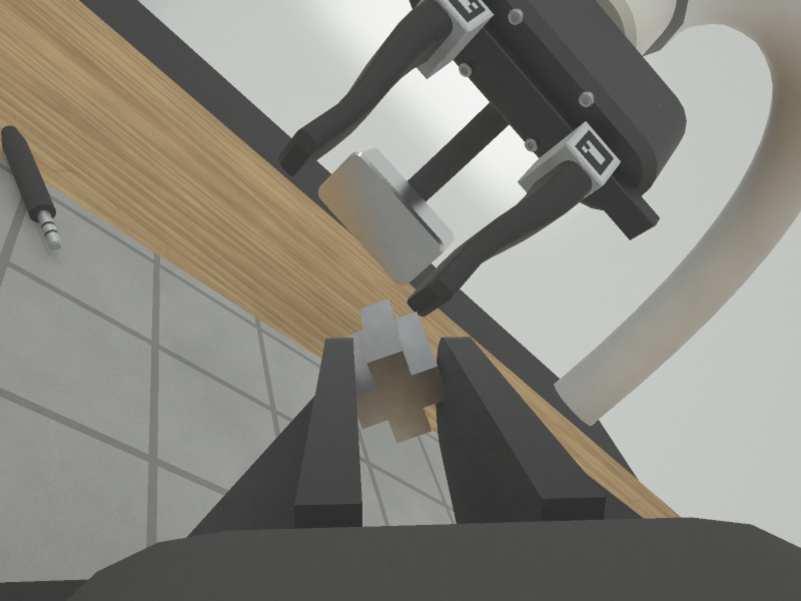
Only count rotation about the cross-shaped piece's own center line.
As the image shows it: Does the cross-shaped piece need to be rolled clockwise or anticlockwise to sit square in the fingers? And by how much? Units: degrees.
clockwise, 20 degrees

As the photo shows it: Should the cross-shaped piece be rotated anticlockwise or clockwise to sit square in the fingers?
clockwise
